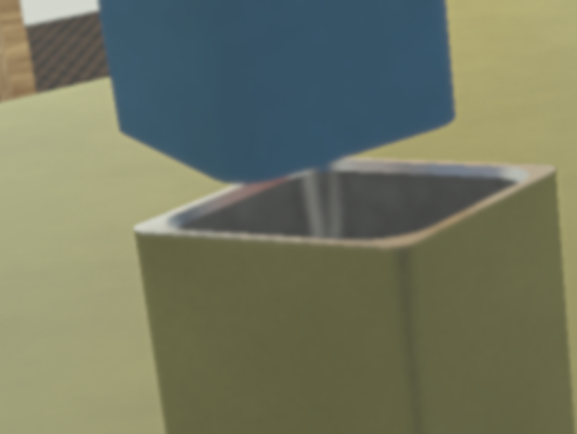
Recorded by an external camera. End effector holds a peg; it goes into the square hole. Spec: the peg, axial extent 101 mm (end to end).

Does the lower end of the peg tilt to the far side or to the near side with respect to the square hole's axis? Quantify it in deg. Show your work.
Lower end at (285,121)
10 mm back along its center line: (273,27)
If it were straight, that would be at (273,24)
The difference has a component of 2.0 px to the near side
At about 1.44 px/mm, that's 2.0 / 1.44 = 1.4 mm
Its back end leans asin(1.4 / 10) = 8° that way, so its lower end points to the far side
=> 8° to the far side

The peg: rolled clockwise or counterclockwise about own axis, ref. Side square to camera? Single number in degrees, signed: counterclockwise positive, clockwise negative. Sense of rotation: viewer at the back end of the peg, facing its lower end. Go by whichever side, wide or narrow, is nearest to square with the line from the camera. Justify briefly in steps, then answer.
Across its lower end, its midline runs from (167,156) to (396,88)
Square to the camera, that would run from (150,136) to (419,106)
So it's rolled about 29° counterclockwise
=> +29

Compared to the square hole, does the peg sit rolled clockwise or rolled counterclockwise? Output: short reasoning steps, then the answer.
Across its lower end, its midline runs from (167,156) to (396,88)
Matched to the square hole, that would run from (208,167) to (356,79)
So it's rolled about 25° clockwise
=> clockwise

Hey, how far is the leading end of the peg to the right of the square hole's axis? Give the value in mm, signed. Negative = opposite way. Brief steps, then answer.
Lower end at (285,121), square hole at (349,197)
Gap along the axis ≈ 9.1 mm
Pushed straight in, it lands at (296,206)
Its miss has a component of 54.2 px left
Scale that way ≈ 9.39 px/mm
Offset = 54.2 / 9.39 = 5.8 mm
=> -5.8

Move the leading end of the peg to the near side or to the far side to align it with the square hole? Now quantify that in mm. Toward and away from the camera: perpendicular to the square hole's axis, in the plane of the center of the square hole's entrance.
1.7 mm to the far side

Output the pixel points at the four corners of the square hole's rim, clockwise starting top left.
(153,226), (310,160), (536,169), (395,240)

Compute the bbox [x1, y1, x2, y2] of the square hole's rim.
[153, 160, 536, 240]

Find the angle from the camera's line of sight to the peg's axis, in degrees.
71

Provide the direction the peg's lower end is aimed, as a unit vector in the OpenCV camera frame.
[0.07, 0.86, 0.50]

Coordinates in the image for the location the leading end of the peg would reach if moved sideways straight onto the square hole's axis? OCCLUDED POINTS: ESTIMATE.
(340,112)
